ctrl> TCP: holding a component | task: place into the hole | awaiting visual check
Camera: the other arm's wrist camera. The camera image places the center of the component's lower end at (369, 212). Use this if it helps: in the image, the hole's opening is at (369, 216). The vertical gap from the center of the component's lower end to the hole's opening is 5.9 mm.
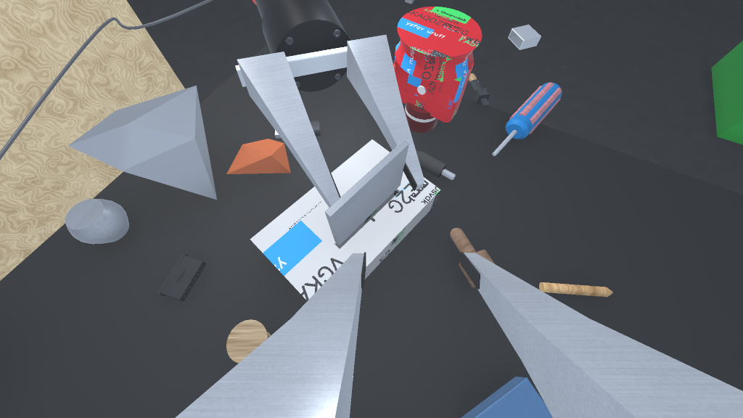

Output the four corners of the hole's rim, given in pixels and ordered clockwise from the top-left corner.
(334, 243), (395, 187), (399, 190), (339, 248)
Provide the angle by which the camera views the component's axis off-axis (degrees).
22
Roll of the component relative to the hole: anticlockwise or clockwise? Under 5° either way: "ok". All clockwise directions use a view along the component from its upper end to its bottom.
ok
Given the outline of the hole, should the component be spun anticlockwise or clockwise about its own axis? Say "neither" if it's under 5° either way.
neither
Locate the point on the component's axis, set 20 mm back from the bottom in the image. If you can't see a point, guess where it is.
(369, 199)
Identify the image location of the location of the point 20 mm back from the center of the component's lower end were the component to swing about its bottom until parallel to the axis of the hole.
(369, 197)
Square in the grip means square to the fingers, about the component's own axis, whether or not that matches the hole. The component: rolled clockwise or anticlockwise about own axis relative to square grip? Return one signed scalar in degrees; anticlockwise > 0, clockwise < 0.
25
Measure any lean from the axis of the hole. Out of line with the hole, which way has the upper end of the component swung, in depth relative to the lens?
Toward the lens
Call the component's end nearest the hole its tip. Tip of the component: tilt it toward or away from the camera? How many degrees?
Toward, 4°
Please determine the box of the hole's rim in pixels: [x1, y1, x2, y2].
[334, 187, 399, 248]
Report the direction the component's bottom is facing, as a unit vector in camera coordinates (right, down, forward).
[-0.02, 0.42, 0.91]
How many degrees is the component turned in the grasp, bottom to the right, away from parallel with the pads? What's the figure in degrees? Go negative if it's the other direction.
5
